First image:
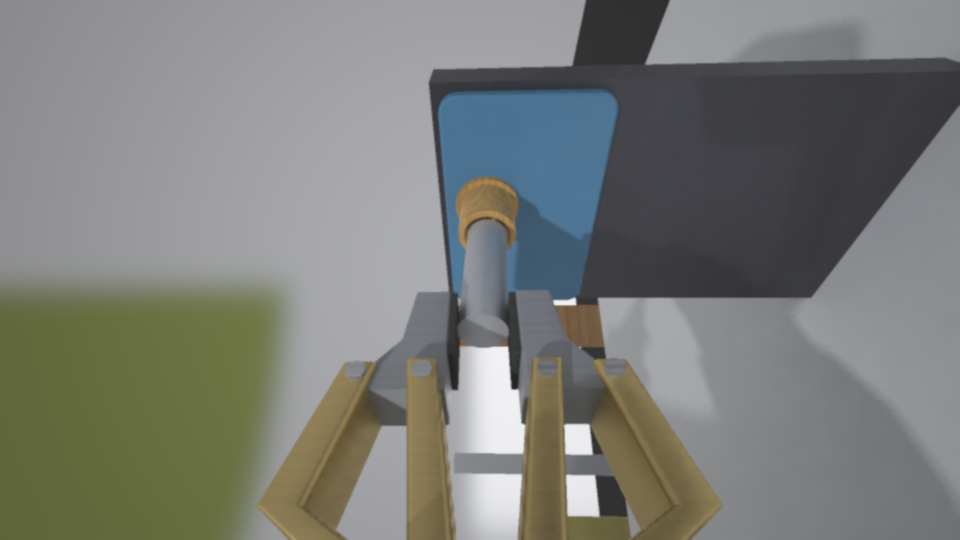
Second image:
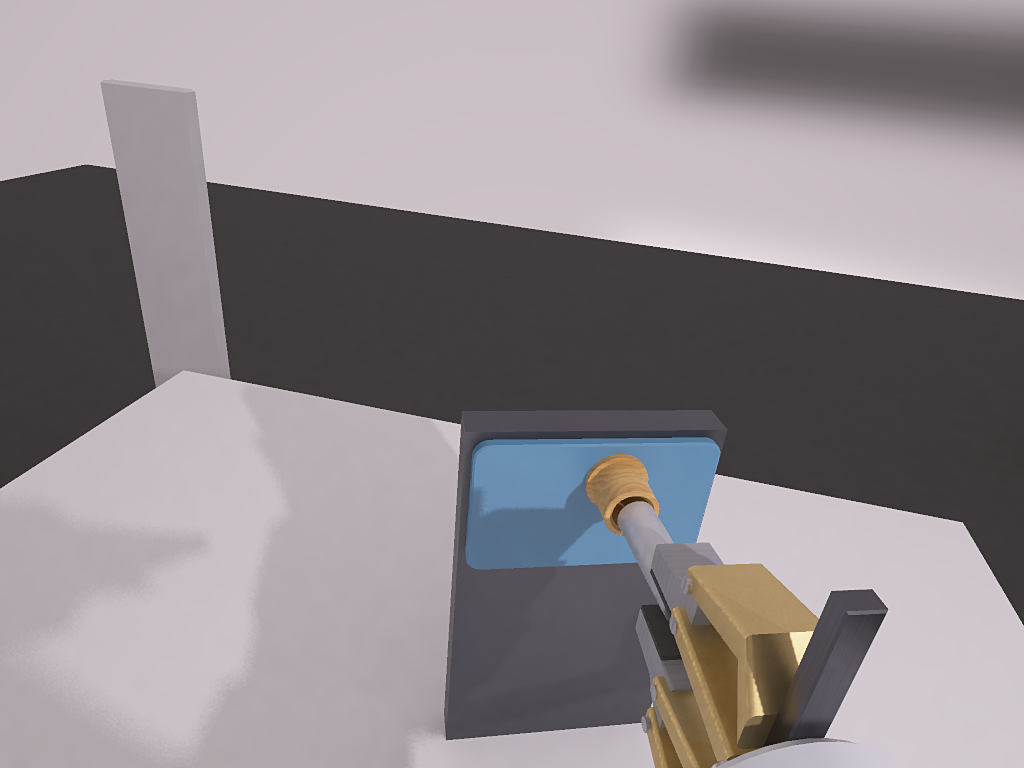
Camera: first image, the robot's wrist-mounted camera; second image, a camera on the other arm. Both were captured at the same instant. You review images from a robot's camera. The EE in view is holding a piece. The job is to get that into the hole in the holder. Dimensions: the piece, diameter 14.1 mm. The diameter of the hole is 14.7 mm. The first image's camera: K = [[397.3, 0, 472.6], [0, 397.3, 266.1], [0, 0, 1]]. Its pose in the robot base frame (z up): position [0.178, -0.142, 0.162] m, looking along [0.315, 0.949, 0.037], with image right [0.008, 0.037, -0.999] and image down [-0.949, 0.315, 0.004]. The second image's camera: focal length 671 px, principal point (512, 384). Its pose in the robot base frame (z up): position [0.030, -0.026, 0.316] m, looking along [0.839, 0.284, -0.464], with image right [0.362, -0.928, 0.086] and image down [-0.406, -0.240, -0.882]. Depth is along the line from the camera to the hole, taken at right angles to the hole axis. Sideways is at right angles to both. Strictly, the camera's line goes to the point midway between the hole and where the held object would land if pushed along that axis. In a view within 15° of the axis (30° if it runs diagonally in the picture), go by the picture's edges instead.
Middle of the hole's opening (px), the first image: (487, 235)
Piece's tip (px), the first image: (487, 235)
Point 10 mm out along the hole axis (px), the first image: (487, 253)
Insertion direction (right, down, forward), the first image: [0.03, -0.66, 0.75]
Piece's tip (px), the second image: (635, 516)
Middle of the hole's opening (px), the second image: (632, 514)
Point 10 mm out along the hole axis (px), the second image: (640, 532)
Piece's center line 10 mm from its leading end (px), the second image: (645, 534)
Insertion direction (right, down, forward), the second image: [-0.15, -0.47, 0.87]
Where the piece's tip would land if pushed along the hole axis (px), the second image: (634, 514)
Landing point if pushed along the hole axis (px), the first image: (487, 233)

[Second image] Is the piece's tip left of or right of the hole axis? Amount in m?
0.001 m right

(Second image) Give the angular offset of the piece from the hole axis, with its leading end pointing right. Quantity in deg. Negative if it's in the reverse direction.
-2
